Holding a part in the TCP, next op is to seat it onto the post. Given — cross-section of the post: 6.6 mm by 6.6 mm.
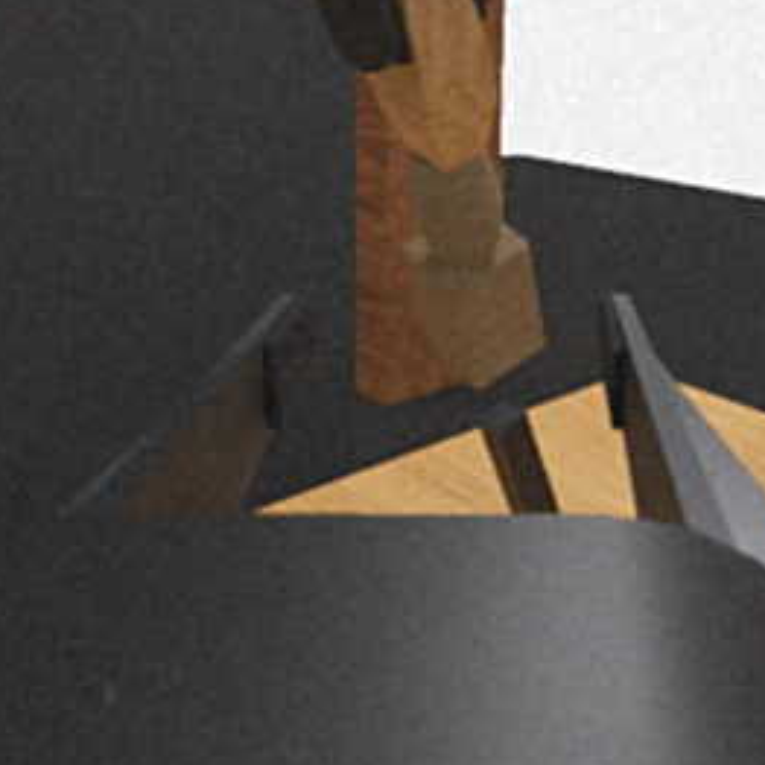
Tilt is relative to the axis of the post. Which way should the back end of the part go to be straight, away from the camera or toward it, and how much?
Away from the camera, 15.0 degrees.

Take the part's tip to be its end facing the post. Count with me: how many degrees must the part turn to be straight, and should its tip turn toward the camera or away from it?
15.0 degrees, toward the camera.

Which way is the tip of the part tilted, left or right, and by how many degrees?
Left, 4.7 degrees

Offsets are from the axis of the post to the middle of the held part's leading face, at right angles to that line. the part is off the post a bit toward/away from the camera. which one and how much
toward, 3.8 mm

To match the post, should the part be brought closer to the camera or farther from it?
Farther

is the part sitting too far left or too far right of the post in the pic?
too far right

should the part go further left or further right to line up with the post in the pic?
further left

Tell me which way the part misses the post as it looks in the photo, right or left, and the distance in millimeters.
Right, 1.8 millimeters
